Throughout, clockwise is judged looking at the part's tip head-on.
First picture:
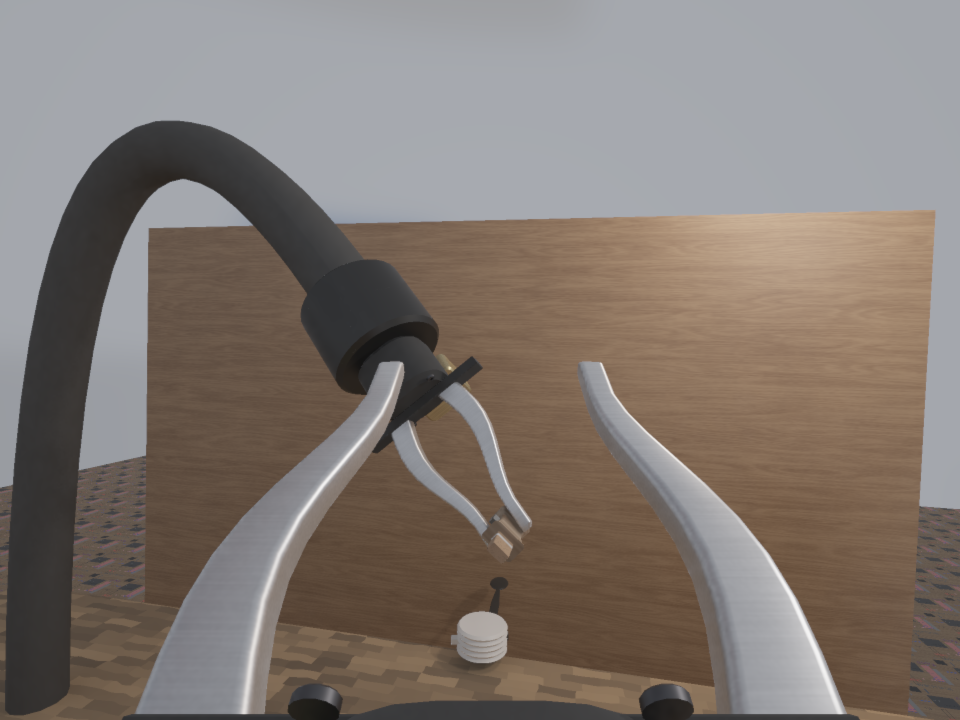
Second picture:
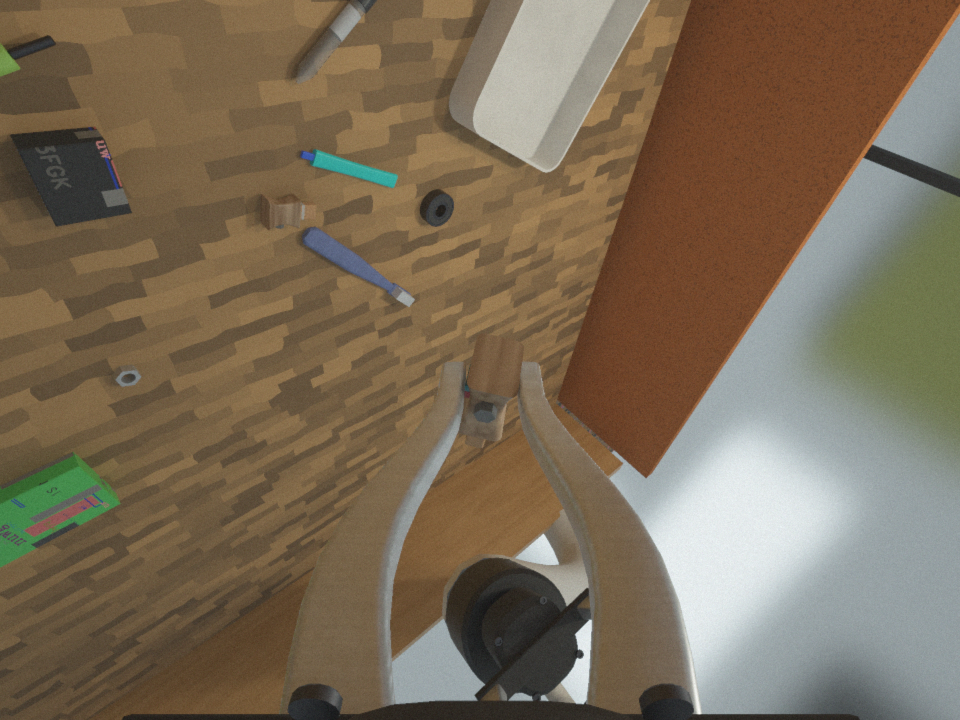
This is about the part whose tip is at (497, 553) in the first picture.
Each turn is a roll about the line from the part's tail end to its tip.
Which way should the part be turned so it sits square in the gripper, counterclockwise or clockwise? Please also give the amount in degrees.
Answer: 8 degrees clockwise
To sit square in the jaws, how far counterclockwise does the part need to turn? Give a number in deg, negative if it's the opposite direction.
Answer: -8
